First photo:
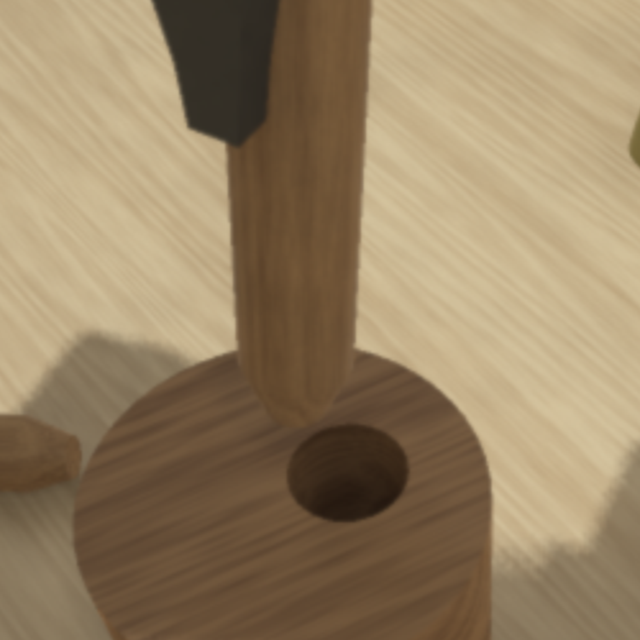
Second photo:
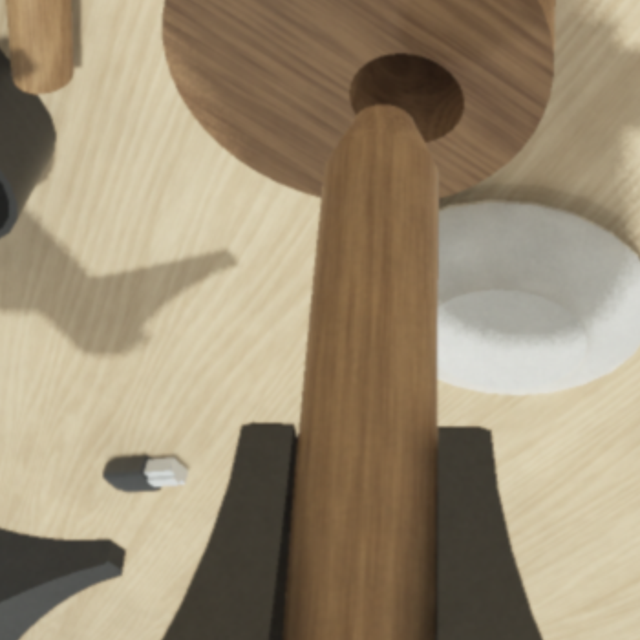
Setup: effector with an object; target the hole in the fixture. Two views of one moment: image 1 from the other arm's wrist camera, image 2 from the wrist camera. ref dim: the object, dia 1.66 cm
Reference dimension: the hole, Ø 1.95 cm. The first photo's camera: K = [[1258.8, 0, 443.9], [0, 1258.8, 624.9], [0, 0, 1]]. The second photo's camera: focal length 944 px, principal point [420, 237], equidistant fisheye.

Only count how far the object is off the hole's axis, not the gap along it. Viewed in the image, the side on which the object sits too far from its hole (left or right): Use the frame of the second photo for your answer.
Left
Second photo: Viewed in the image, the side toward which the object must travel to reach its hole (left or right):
Right
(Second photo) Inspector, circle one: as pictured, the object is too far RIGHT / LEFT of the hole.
Left
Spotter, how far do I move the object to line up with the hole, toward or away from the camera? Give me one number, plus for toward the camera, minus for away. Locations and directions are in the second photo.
-6 mm
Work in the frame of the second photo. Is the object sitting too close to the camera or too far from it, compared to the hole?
Too close
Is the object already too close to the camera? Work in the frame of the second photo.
Yes
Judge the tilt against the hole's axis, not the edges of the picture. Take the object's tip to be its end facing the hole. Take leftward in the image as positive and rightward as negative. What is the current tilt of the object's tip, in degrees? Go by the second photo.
7.0°
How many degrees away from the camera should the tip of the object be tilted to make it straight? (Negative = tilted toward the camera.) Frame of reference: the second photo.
3.7°
